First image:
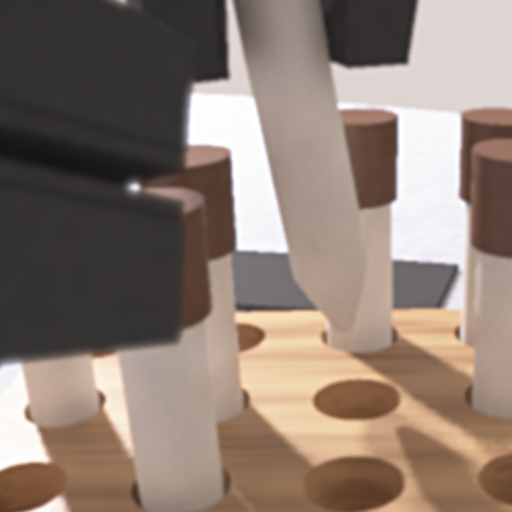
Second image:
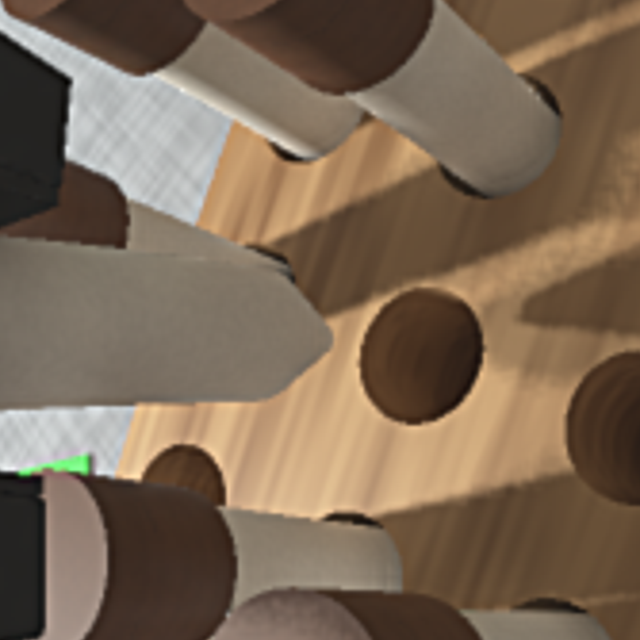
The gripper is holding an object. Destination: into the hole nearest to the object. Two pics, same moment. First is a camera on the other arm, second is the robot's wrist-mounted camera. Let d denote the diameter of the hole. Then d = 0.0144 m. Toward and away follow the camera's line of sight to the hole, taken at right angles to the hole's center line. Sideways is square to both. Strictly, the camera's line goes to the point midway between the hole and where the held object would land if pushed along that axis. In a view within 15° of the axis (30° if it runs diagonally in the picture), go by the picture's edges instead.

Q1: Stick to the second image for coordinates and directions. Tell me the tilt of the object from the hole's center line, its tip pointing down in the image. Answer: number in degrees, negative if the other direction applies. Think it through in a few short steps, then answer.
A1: Tip at (321, 339)
30 mm back along its center line: (93, 326)
If it were straight, that would be at (92, 257)
The difference has a component of 64.3 px down in the image
At about 13.61 px/mm, that's 64.3 / 13.61 = 4.7 mm
Its back end leans asin(4.7 / 30) = 9° that way, so its tip points up in the image
=> -9

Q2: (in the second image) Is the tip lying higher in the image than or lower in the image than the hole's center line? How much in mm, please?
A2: lower, 2.2 mm

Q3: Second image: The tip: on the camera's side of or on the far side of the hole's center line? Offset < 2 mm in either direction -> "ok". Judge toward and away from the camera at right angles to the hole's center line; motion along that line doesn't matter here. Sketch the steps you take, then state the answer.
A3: The second image: tip at (321, 339), hole at (419, 354)
The first image: tip at (344, 328), hole at (357, 398)
Let g be the gap along the axis, d the offset away from the second image's camera, and s the offset downward in the second image
s ≈ 2.2 mm
In the second image it looks 9.1 mm out along the axis: 0.53 g + 0.85 d - 0.02 s = 9.1
In the first image it looks 11.2 mm out along the axis: 0.88 g + 0.47 d + 0.05 s = 11.2
Solving: g = 10.3 mm, d = 4.3 mm
=> far side

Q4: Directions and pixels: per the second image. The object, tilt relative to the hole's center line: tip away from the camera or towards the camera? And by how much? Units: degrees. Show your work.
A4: Tip at (321, 339)
30 mm back along its center line: (93, 326)
If it were straight, that would be at (92, 257)
The difference has a component of 21.2 px towards the camera
At about 8.8 px/mm, that's 21.2 / 8.8 = 2.4 mm
Its back end leans asin(2.4 / 30) = 5° that way, so its tip points away from the camera
=> away, 5 degrees
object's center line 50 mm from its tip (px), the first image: (279, 19)
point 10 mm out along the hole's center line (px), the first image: (355, 341)
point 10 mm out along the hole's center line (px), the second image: (366, 332)
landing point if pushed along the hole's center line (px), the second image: (377, 360)
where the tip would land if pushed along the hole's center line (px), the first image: (346, 385)

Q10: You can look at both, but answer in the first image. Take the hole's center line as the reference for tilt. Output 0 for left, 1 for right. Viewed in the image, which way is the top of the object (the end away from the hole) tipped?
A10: 0
